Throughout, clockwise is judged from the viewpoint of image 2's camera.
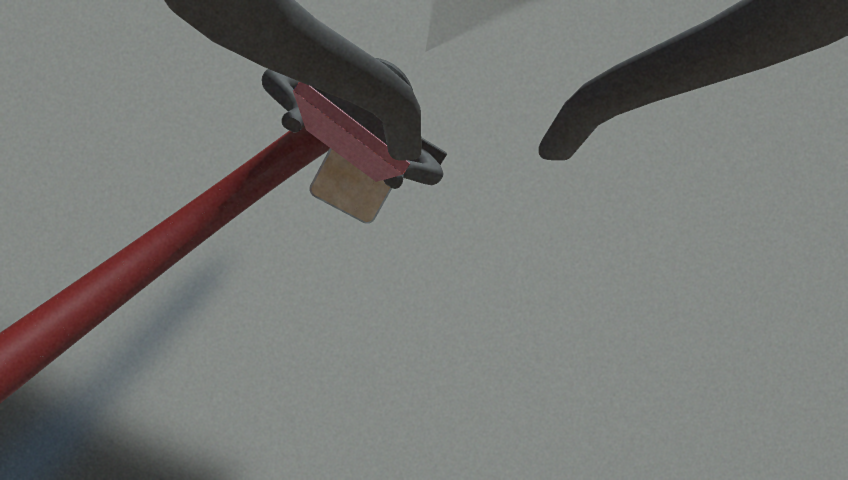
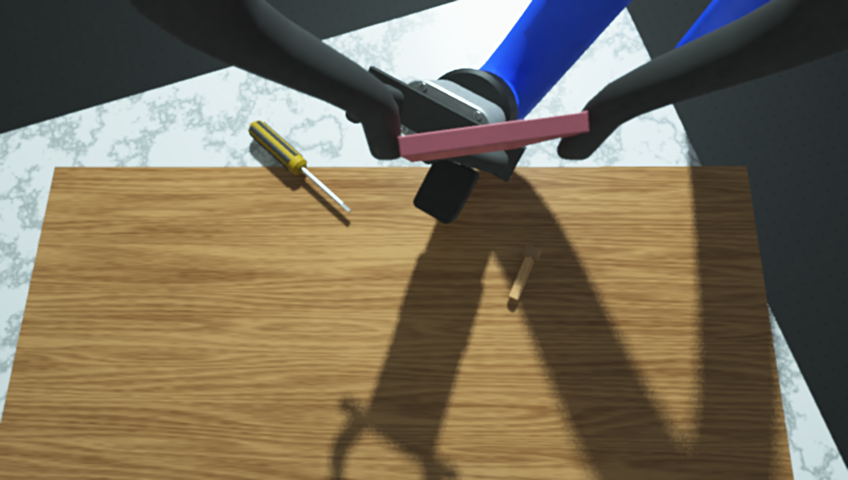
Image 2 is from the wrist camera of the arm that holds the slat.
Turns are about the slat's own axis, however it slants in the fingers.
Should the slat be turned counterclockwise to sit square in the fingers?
No

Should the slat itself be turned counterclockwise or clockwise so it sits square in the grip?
Clockwise
